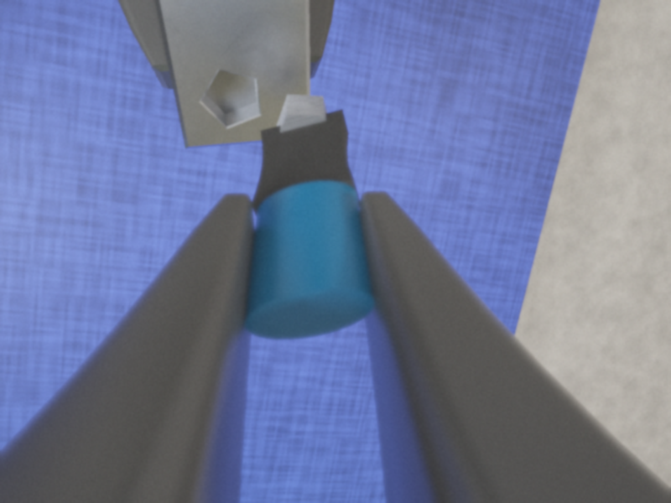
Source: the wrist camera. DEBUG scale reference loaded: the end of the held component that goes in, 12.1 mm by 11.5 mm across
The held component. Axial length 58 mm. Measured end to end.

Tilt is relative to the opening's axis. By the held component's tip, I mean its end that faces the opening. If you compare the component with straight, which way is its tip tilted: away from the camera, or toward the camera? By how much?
Away from the camera, 2 degrees

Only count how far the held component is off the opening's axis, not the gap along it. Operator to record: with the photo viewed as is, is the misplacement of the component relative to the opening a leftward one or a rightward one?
Rightward

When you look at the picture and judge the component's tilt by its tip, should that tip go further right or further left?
The tip should go further left.

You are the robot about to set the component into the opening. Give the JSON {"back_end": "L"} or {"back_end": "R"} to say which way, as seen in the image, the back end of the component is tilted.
{"back_end": "L"}

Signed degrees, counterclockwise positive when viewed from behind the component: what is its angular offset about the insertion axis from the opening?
+15

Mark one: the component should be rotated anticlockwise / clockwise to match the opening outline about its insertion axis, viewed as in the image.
clockwise

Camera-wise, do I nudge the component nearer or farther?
nearer

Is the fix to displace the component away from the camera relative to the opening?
No

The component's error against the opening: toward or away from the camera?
Away
